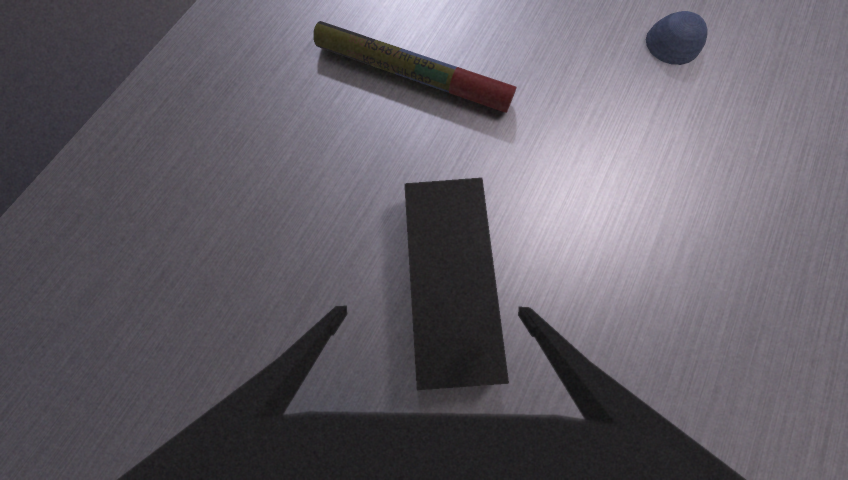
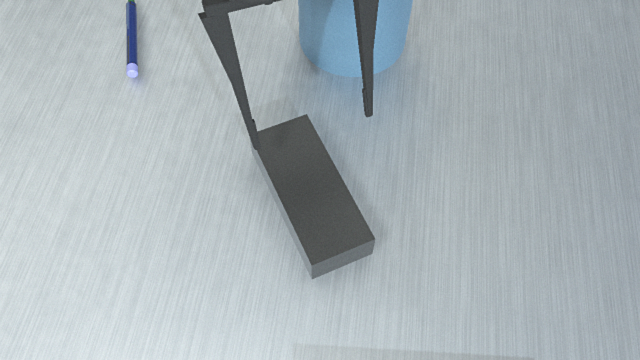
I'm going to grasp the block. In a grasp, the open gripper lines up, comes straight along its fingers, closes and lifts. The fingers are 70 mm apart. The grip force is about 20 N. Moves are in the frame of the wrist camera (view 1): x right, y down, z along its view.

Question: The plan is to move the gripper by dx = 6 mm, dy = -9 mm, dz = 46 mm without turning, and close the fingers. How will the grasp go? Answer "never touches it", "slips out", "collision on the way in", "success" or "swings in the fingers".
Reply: success
